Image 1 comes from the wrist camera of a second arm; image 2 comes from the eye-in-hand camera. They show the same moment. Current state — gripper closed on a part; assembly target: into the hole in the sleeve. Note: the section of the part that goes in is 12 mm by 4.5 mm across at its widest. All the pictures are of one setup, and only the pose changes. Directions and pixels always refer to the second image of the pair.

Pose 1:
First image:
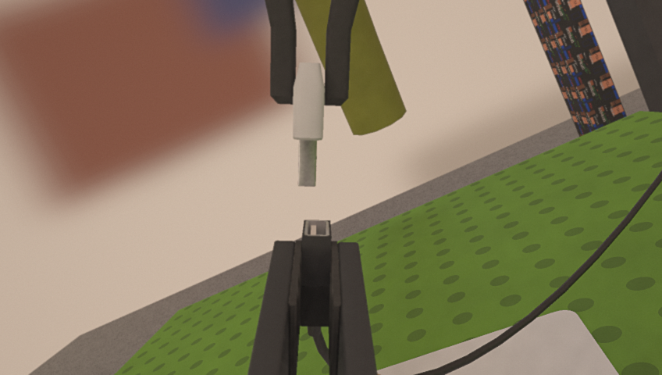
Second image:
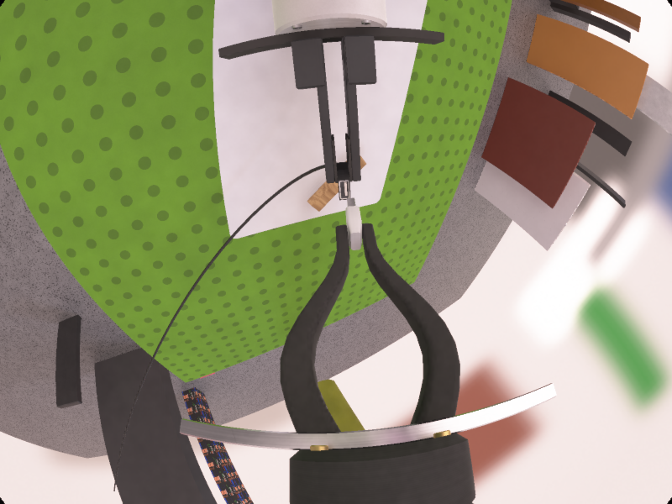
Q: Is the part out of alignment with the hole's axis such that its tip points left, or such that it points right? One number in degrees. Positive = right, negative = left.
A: 0
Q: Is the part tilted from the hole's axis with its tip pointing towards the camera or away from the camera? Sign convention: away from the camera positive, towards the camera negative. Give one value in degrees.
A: 0

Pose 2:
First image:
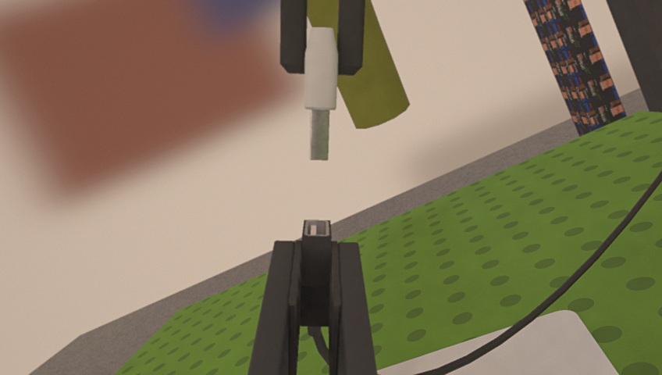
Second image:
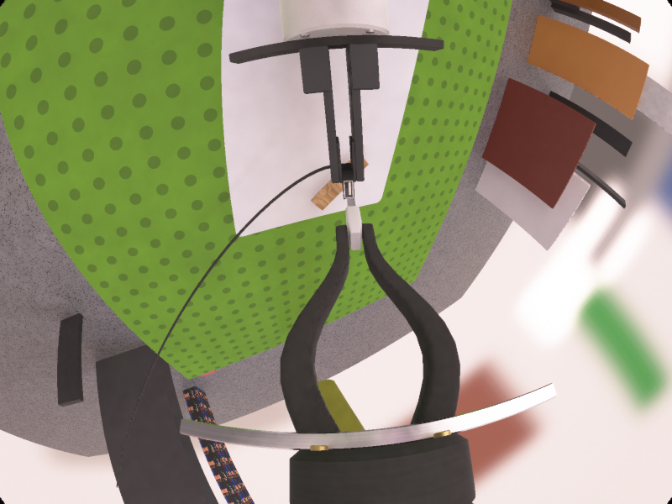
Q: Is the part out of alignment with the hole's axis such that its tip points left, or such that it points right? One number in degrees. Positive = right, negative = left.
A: 0
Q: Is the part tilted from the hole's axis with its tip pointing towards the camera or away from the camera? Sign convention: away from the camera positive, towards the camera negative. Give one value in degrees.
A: 0

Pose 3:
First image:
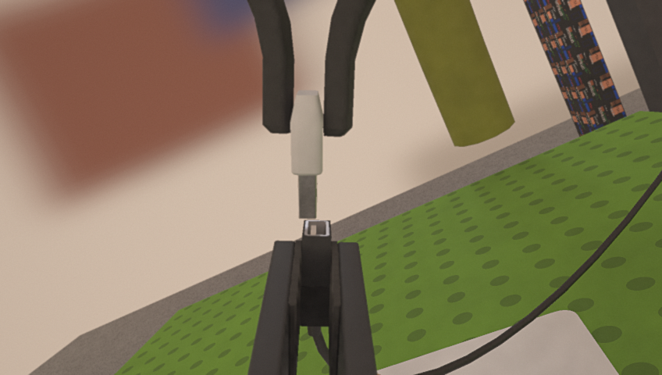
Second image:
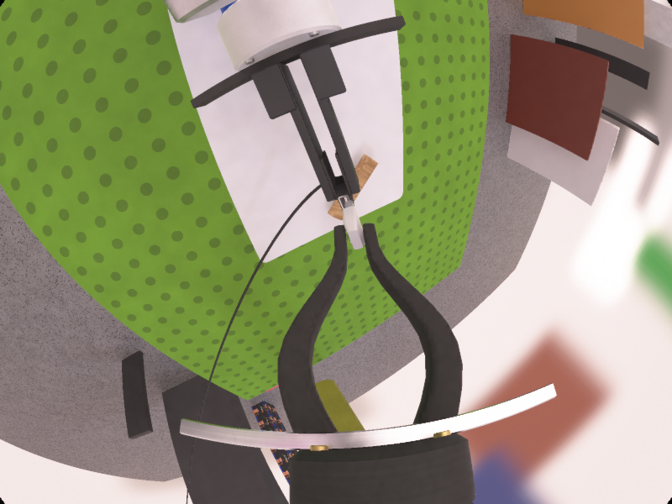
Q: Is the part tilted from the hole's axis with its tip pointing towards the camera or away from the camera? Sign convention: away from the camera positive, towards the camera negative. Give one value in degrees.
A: 6

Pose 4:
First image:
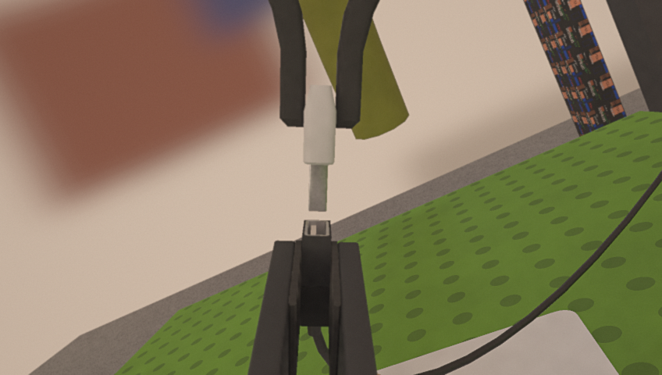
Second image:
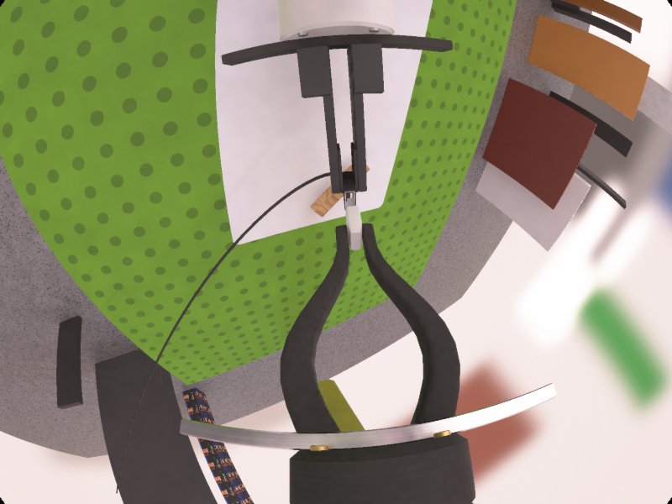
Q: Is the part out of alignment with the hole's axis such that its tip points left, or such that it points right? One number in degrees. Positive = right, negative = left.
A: 0
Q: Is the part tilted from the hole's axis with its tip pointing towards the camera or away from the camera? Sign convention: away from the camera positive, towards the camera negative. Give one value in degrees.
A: 0

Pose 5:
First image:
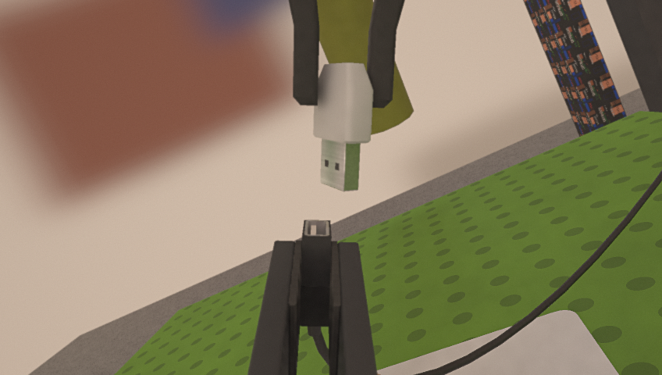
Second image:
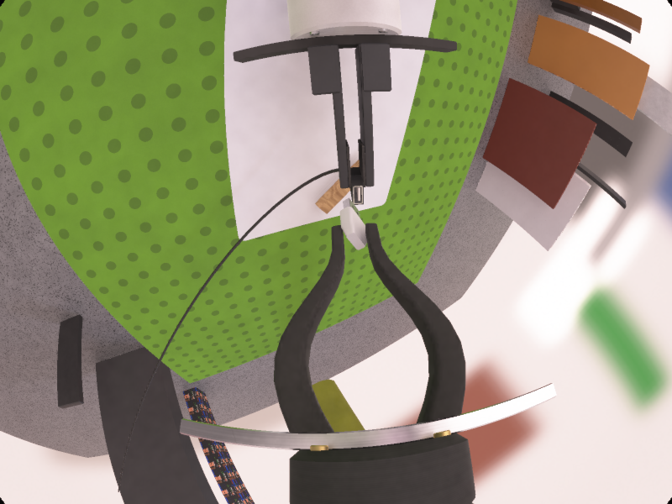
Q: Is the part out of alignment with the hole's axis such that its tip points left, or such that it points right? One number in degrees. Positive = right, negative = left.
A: 0
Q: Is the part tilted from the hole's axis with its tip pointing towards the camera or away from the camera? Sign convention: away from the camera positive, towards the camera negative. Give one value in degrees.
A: 0
